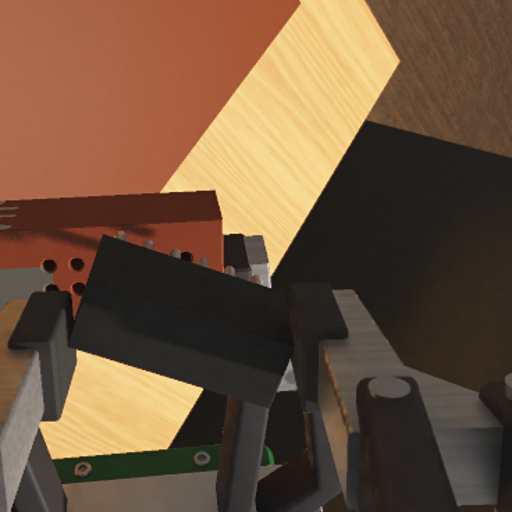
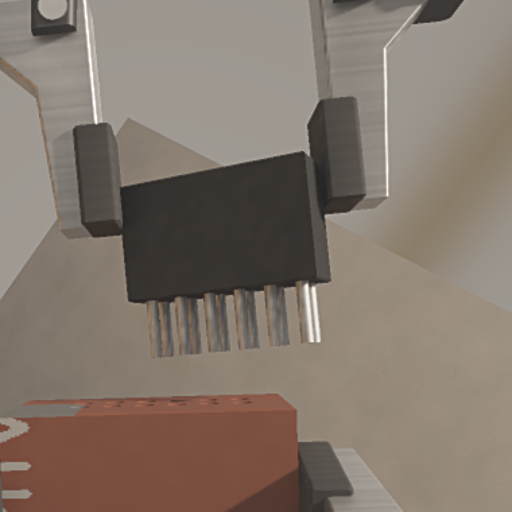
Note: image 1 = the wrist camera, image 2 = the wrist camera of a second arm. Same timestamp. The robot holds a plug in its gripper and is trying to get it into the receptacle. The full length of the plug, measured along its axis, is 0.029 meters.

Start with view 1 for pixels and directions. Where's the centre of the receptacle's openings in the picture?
(118, 274)
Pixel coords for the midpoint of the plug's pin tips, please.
(184, 270)
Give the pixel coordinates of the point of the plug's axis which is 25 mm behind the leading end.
(181, 334)
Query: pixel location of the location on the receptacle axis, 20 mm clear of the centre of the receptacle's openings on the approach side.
(115, 327)
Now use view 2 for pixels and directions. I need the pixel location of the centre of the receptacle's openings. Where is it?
(161, 403)
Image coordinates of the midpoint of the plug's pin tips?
(234, 350)
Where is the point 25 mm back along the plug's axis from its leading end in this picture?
(219, 198)
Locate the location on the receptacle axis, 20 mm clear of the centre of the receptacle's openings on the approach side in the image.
(157, 277)
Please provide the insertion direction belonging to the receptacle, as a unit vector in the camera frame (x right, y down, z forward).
[0.03, 1.00, 0.04]
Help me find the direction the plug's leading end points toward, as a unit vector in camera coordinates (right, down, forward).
[0.09, 1.00, -0.02]
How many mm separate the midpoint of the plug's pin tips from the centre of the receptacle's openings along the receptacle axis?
7.9 mm
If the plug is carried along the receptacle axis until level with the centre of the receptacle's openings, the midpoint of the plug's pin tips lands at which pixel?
(235, 398)
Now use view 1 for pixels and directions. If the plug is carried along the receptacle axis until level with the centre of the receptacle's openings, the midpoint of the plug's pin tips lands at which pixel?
(182, 252)
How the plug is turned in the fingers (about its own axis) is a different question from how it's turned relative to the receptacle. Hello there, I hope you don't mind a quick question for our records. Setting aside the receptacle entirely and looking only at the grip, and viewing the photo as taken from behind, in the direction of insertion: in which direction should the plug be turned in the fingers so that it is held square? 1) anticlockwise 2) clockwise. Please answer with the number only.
1
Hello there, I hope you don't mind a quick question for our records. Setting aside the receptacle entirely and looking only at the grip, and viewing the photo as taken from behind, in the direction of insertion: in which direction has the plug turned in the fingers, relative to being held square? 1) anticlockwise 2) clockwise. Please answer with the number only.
2
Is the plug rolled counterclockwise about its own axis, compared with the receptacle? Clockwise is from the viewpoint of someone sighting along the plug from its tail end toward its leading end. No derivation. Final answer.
No
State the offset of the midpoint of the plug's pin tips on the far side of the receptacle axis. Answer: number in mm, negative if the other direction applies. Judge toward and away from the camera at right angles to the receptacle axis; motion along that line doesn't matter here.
-4.1
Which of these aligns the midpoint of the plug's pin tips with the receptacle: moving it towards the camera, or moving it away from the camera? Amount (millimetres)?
Away, 4.1 mm
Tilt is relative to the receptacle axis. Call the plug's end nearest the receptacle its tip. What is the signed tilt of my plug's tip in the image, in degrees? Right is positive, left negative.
4°
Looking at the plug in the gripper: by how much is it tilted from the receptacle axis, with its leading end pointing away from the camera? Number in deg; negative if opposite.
3
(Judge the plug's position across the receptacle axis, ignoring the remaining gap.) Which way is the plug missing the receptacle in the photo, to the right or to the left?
It's missing it to the right.
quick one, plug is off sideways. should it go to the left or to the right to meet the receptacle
to the left
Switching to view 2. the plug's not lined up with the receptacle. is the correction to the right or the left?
to the left
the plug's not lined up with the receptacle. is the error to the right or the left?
to the right
